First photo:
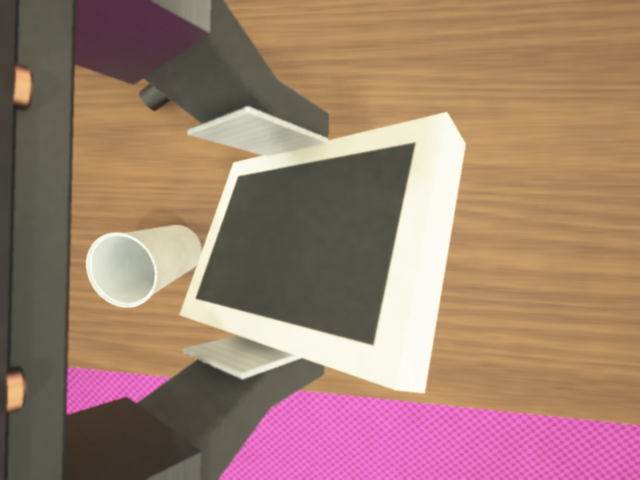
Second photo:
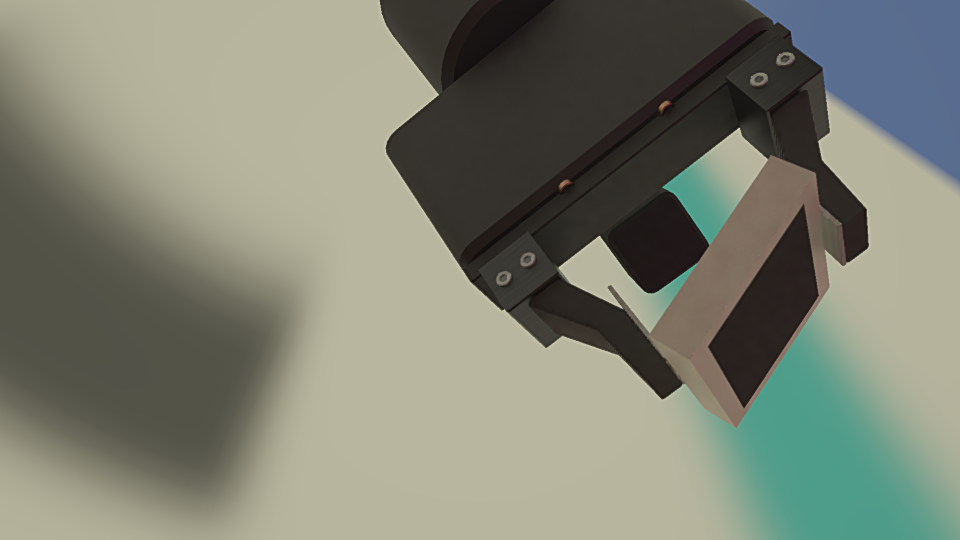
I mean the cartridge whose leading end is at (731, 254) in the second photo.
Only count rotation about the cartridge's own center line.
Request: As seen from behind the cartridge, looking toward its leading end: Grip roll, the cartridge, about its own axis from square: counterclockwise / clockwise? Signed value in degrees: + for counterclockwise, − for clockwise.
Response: -19.7
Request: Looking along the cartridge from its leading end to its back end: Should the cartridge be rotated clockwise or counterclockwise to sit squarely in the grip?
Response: clockwise
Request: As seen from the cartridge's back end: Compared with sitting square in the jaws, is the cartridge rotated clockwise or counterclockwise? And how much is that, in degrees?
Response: 19.7° clockwise
